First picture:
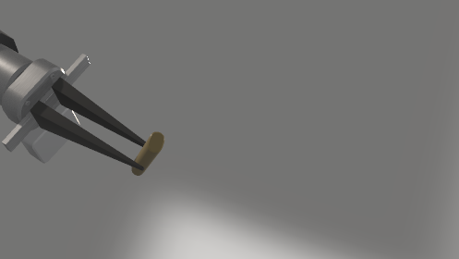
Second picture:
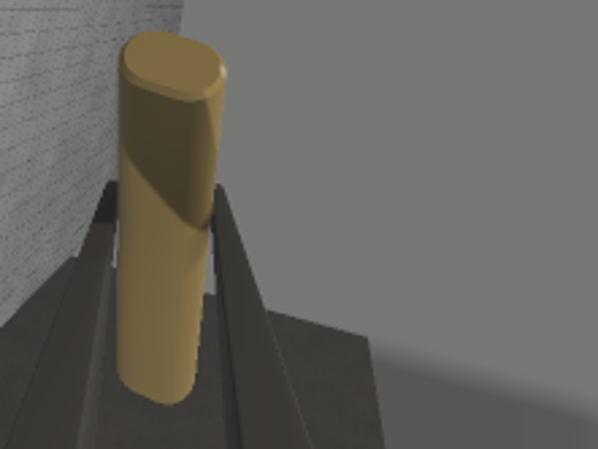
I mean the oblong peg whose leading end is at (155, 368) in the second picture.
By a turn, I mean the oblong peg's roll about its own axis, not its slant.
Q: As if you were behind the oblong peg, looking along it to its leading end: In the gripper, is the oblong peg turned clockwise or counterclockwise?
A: clockwise

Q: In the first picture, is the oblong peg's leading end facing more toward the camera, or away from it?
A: toward

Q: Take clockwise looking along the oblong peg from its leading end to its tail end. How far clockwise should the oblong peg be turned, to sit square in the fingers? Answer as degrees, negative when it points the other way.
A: +18
